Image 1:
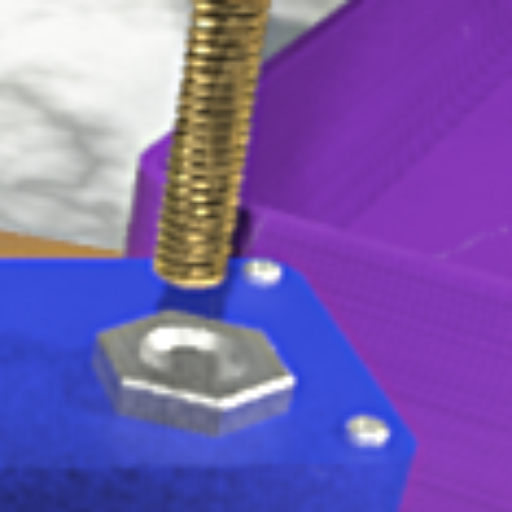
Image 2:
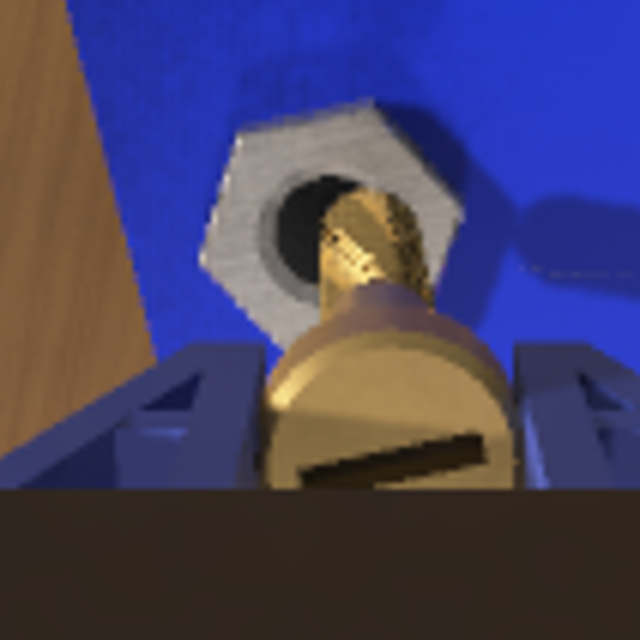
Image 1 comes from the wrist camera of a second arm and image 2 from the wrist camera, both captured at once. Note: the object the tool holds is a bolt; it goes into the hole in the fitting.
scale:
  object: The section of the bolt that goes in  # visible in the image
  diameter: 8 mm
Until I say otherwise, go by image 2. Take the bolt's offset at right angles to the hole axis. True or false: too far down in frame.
False

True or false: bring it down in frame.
True

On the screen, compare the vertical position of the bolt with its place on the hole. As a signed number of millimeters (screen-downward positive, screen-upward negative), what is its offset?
-2 mm

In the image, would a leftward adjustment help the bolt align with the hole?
Yes

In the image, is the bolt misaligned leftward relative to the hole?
No

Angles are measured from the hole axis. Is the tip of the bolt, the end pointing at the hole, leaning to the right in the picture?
No

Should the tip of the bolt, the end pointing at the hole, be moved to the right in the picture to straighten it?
Yes
